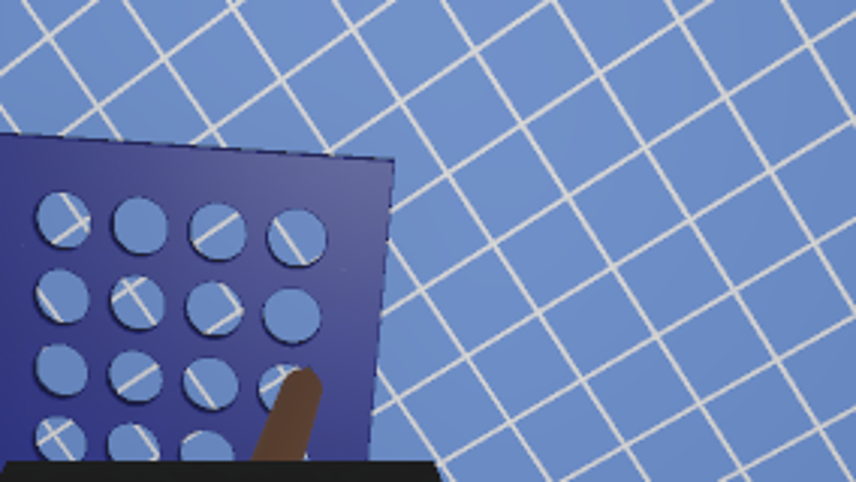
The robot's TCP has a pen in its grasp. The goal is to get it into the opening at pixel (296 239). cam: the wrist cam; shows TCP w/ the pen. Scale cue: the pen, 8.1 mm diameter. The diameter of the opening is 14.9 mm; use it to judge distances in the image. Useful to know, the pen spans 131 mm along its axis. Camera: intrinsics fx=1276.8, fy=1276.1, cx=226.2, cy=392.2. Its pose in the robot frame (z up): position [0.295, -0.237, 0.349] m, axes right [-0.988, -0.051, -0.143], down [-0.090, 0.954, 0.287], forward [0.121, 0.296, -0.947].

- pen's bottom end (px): (309, 368)
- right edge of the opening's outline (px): (326, 240)
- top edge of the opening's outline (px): (296, 209)
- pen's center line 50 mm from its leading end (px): (285, 436)
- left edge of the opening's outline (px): (266, 238)
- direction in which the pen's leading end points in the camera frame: [0.14, -0.25, 0.96]

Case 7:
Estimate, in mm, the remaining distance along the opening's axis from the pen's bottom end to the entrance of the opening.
Unclear when looking along the axis: probably 29 to 62 mm. A side view would help.
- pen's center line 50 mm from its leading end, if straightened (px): (285, 445)
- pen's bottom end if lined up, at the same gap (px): (271, 286)
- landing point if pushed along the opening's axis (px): (327, 307)

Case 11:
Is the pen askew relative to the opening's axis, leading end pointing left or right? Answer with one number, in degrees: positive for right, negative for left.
0

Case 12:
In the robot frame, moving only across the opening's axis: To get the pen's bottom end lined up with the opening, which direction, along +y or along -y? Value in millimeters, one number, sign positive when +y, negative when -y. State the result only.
-16.8

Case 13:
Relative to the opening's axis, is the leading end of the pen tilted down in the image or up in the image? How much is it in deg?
down, 2 deg

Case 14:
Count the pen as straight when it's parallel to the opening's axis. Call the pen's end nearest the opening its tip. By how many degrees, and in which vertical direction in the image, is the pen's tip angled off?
2° down

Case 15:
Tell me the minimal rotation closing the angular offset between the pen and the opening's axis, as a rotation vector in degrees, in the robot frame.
[-2, 0, 0]

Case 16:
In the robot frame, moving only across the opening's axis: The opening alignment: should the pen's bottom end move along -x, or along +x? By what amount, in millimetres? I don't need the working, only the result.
+x, 9.0 mm

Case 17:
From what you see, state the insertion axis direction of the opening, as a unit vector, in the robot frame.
[0.00, 0.00, -1.00]

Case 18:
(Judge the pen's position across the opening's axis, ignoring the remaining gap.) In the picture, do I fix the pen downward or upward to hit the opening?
Fix it upward in the picture.

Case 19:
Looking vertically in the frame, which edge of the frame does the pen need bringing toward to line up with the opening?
The top edge
